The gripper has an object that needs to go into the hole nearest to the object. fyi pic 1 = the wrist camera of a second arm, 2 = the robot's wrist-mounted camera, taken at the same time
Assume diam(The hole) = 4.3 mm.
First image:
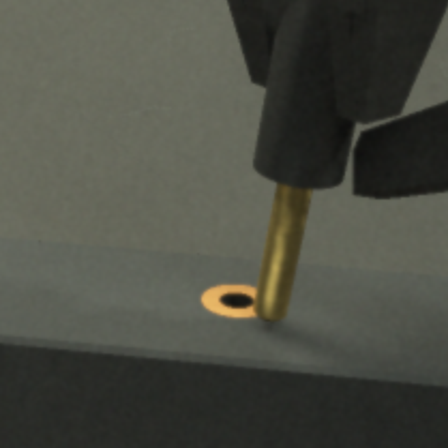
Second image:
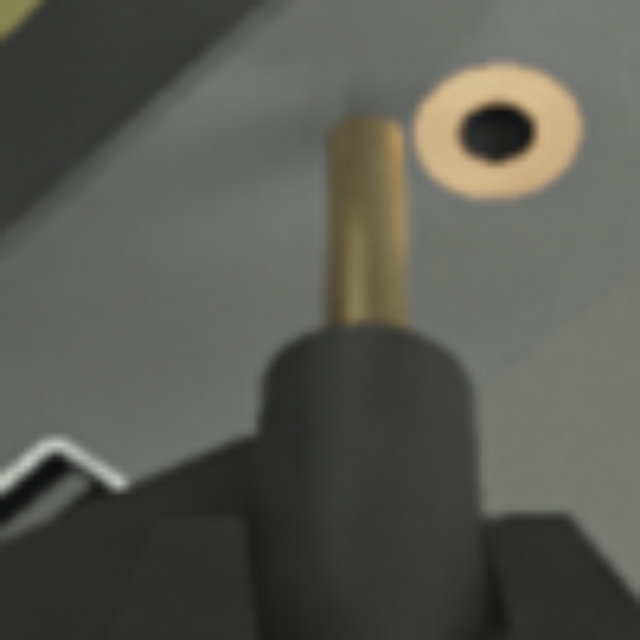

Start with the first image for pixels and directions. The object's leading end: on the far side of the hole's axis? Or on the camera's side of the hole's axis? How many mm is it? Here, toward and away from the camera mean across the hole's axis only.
6.0 mm to the camera's side
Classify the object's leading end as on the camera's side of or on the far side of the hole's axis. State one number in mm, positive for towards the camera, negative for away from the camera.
+6.0
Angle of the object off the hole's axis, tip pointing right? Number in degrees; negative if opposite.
-6
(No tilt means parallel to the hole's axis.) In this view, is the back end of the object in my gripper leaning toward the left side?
No
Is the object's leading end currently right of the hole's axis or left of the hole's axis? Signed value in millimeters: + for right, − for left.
+3.9
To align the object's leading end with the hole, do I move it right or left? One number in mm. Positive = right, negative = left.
-3.9
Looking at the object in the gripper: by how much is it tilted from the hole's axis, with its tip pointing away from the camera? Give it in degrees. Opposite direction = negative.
+1
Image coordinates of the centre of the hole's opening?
[236, 300]
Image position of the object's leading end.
[268, 316]
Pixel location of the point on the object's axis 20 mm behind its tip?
[301, 152]
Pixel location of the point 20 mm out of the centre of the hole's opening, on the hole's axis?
[248, 141]
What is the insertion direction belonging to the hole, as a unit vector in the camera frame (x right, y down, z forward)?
[-0.03, 0.86, 0.52]
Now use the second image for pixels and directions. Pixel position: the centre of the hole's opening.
[497, 132]
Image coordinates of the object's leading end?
[364, 135]
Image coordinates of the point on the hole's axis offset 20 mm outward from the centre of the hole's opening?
[553, 405]
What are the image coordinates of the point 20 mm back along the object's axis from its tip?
[366, 432]
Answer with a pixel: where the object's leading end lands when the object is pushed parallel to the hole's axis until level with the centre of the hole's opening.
[362, 118]
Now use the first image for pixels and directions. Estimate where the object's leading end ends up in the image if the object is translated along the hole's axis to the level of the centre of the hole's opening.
[267, 326]
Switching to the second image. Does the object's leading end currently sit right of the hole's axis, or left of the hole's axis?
left
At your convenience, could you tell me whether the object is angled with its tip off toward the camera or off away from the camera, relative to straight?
Toward
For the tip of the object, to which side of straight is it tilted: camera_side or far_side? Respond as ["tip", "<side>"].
["tip", "camera_side"]
